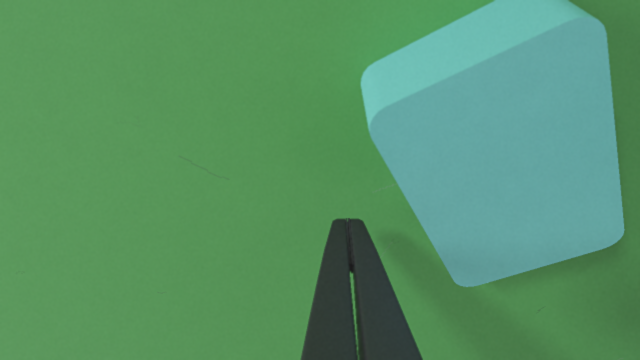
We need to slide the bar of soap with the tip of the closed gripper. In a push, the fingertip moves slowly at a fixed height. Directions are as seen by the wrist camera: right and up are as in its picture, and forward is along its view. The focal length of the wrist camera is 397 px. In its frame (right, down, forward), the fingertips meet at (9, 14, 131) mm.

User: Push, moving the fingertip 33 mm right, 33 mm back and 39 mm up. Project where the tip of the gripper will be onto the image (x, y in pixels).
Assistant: (491, 76)

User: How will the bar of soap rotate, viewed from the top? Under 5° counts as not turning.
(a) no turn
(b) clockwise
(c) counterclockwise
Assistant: b
